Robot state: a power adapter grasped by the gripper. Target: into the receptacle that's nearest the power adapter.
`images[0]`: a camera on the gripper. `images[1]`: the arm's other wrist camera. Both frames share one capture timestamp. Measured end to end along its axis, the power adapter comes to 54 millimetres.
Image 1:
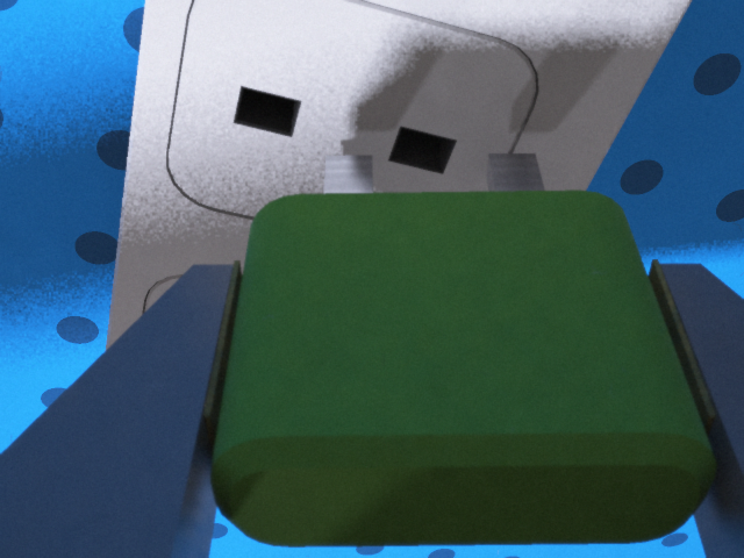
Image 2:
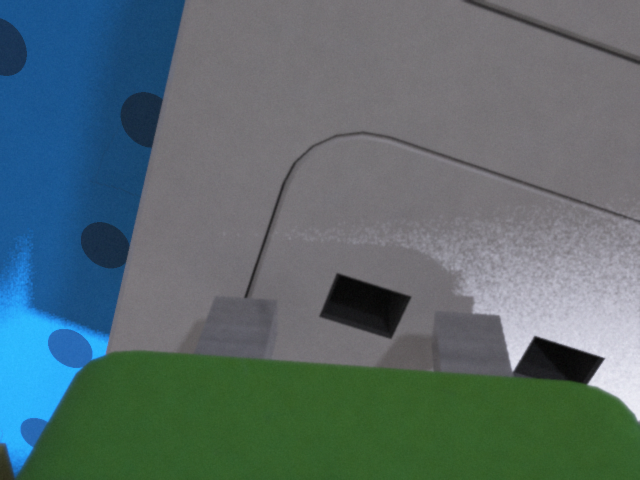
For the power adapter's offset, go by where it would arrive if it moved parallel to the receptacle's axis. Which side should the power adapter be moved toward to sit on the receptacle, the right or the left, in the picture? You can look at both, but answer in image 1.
left
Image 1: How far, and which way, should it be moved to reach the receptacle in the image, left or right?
11.4 mm left
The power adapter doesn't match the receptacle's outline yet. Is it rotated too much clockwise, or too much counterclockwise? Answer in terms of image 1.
It's rotated too much counterclockwise.
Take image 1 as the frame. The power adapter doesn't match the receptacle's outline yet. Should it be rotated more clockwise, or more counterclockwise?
It should be rotated more clockwise.
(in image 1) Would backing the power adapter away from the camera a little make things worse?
Yes
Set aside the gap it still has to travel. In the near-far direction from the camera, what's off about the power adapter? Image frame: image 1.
It's too far from the camera.
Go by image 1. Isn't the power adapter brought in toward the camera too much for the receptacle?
No
